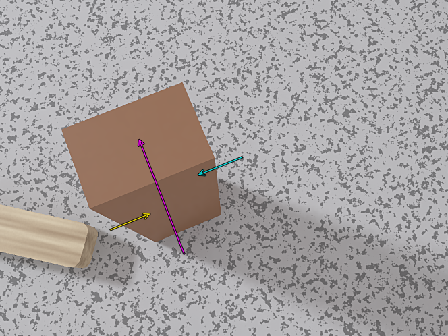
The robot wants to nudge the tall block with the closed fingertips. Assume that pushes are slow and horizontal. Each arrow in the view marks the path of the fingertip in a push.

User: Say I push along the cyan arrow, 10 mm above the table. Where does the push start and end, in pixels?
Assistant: From [241, 157] to [198, 174]

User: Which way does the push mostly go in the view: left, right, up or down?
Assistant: left

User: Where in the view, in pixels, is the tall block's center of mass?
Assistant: [165, 184]

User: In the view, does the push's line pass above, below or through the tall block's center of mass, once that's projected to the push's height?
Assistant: Above it

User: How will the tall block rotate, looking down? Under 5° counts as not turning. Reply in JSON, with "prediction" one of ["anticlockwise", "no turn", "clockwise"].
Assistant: {"prediction": "anticlockwise"}
